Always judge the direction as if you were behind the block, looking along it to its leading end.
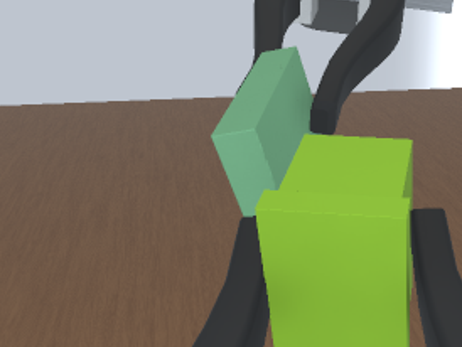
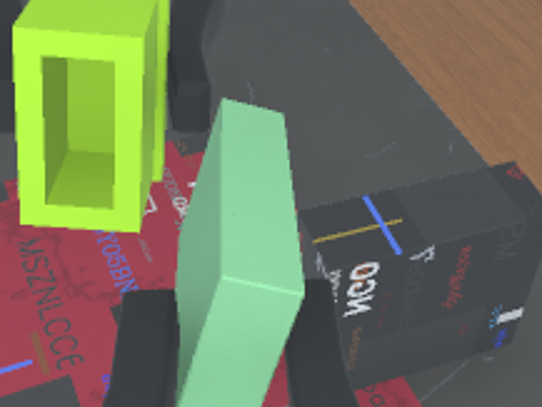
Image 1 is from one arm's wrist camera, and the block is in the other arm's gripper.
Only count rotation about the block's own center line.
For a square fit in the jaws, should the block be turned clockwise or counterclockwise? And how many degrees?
counterclockwise, 19°
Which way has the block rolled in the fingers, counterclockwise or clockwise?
clockwise
